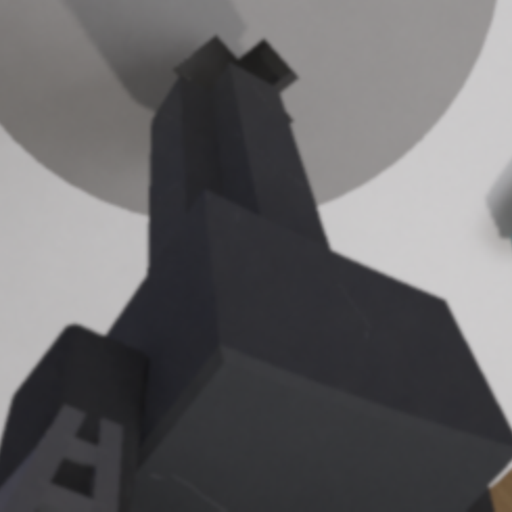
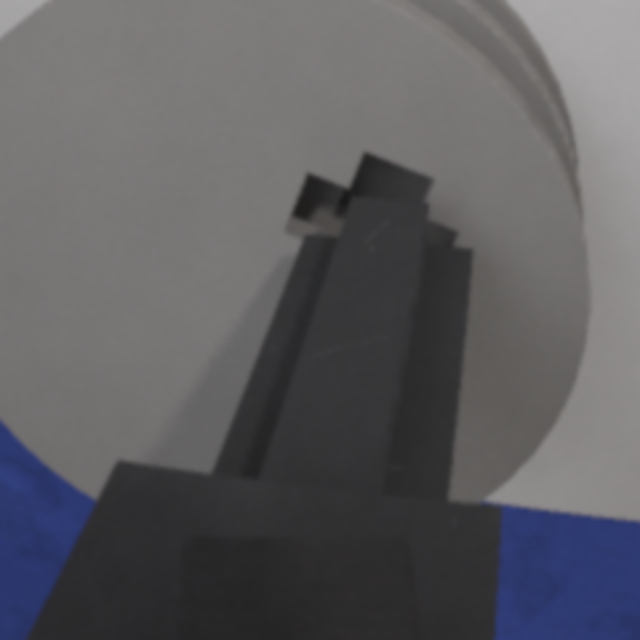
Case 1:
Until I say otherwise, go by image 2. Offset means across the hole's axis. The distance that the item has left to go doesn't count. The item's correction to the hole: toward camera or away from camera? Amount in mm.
Toward camera, 1 mm.
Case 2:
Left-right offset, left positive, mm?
-4 mm
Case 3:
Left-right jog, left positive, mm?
4 mm
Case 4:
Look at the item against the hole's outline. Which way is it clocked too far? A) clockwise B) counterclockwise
B
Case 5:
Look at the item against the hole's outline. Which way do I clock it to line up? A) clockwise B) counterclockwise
A
